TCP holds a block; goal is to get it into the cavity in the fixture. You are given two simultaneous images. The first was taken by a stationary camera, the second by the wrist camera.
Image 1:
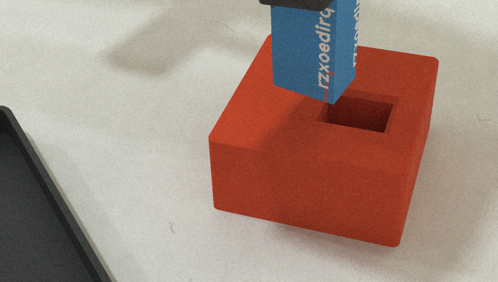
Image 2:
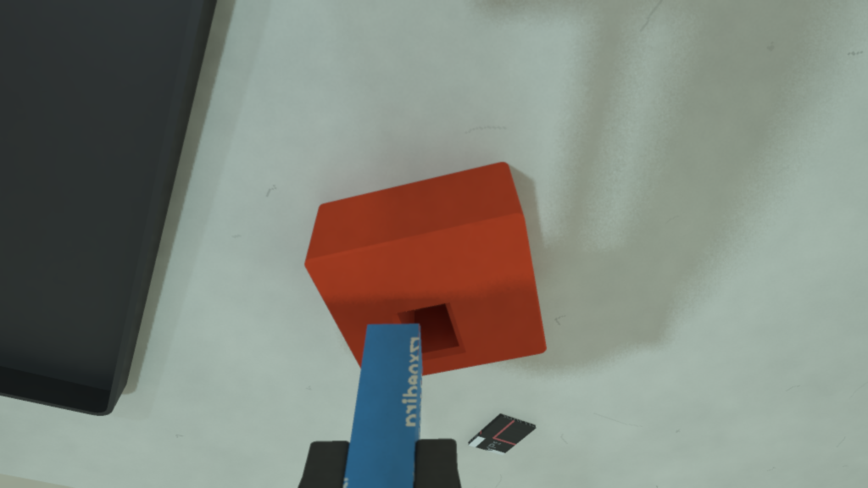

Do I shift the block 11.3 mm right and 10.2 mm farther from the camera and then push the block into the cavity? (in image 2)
No. Tilt the block's rear end 2.6 degrees right, pivoting on its tip. Roll it 12.6 degrees counterclockwise, as seen from its rear end. Then make that move, and push it straight in.
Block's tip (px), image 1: [314, 82]
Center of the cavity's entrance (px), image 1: [355, 108]
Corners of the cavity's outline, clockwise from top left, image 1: [328, 88], [393, 99], [384, 129], [316, 117]
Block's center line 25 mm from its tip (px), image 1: [315, 18]
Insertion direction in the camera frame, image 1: [0.03, 0.77, 0.63]
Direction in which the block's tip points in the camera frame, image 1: [0.04, 0.75, 0.66]
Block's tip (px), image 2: [396, 346]
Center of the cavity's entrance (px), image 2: [429, 334]
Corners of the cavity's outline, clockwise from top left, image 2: [396, 317], [445, 307], [459, 350], [414, 358]
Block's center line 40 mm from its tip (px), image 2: [386, 464]
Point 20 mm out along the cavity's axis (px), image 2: [431, 380]
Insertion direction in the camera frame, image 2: [-0.04, -0.62, 0.78]
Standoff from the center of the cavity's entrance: 13.9 mm
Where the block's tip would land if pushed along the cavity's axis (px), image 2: [397, 314]
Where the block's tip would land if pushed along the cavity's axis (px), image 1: [313, 115]
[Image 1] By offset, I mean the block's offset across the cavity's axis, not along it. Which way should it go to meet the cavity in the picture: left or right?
Right
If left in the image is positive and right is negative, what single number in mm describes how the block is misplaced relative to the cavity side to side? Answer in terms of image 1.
+14.3 mm
